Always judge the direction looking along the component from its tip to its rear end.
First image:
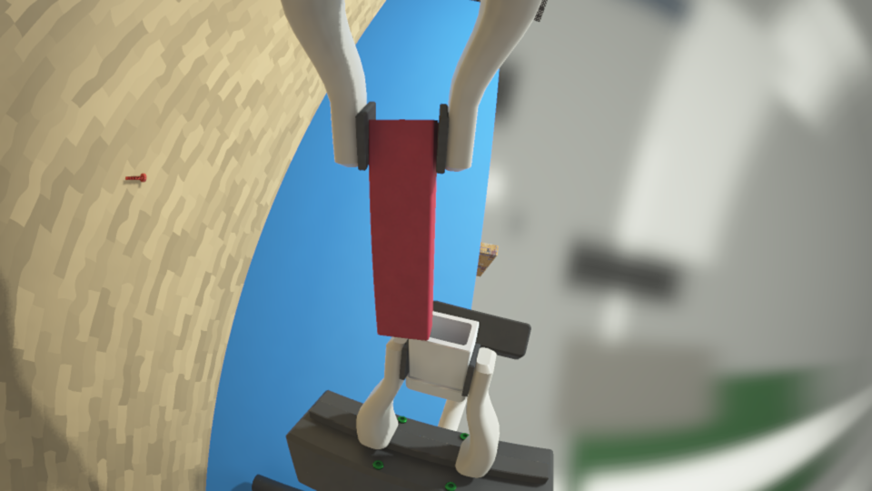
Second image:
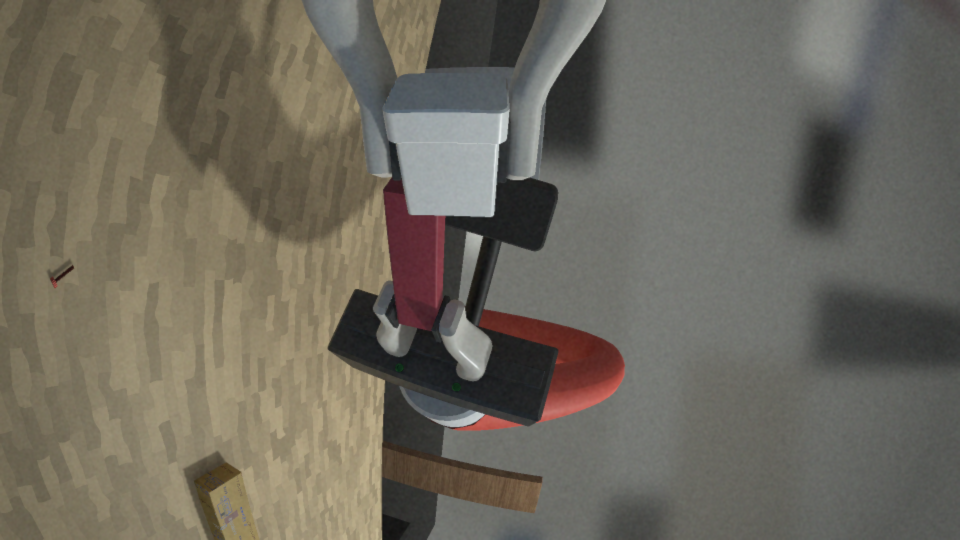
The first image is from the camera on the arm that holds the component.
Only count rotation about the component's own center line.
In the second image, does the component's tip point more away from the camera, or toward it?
Toward
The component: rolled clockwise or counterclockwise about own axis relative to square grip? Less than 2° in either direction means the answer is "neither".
Counterclockwise
